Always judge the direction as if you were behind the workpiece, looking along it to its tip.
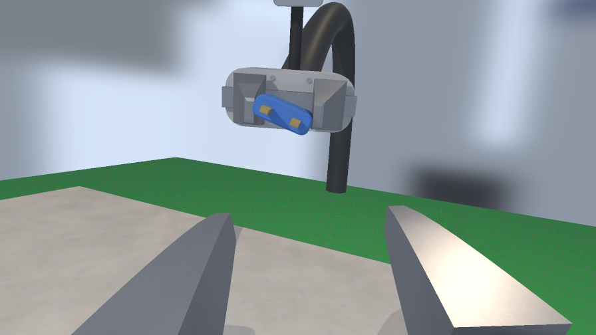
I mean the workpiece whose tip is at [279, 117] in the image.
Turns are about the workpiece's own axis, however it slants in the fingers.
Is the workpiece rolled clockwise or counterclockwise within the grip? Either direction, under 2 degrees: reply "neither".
counterclockwise
